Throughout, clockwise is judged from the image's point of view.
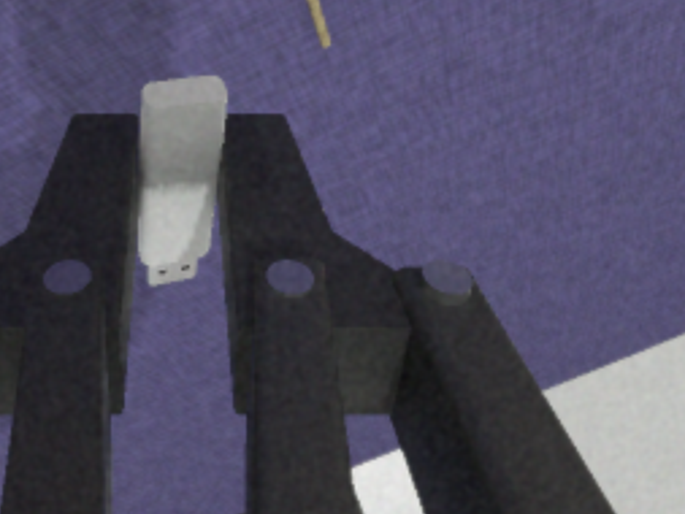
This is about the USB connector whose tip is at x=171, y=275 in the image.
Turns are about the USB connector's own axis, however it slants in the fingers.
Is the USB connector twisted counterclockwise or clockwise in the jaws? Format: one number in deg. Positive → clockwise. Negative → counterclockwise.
-15
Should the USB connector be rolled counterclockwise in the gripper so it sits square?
No
